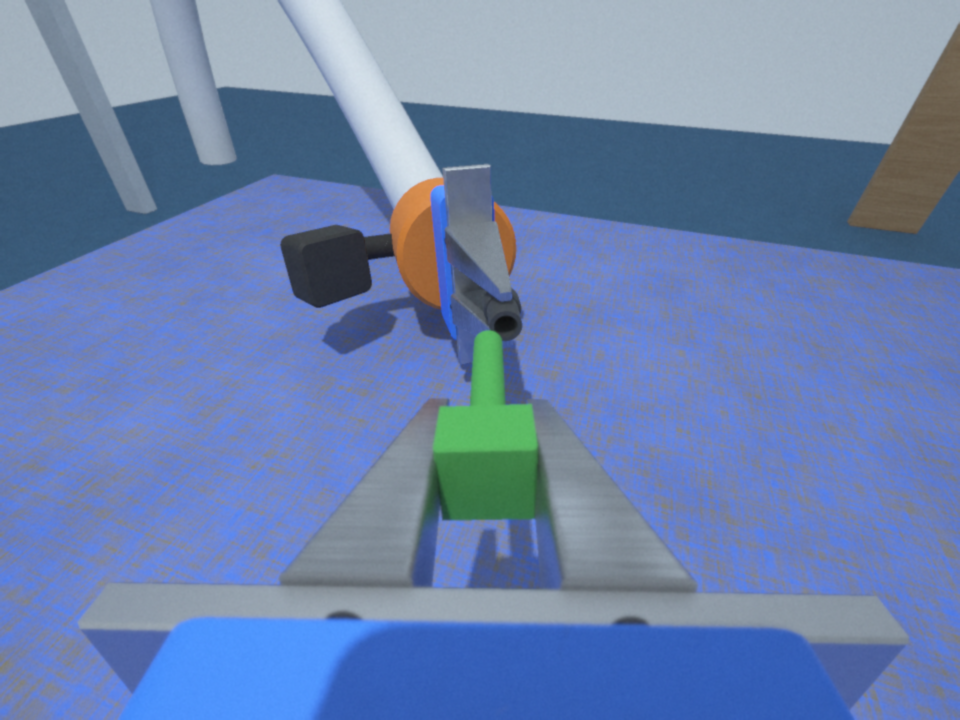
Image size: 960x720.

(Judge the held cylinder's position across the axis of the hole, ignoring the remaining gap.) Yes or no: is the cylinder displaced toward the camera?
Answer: Yes

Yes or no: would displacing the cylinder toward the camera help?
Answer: No

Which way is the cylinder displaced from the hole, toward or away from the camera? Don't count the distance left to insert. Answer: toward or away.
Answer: toward

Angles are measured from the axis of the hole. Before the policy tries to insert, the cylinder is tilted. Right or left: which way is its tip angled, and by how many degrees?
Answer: Right, 3 degrees

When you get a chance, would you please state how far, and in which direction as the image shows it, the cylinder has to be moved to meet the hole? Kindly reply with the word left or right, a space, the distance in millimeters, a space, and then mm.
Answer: right 7 mm

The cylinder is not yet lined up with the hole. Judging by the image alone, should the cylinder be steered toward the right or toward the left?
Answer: Toward the right

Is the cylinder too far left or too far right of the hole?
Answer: left
